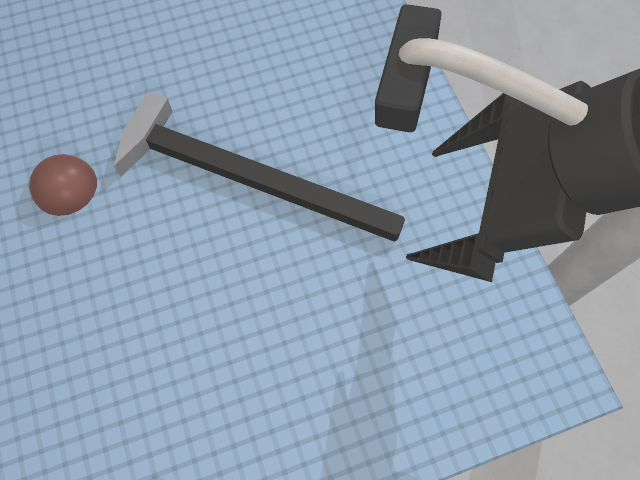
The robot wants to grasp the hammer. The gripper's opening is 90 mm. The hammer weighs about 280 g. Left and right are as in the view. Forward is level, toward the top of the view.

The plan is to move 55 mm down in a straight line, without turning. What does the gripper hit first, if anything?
Nothing
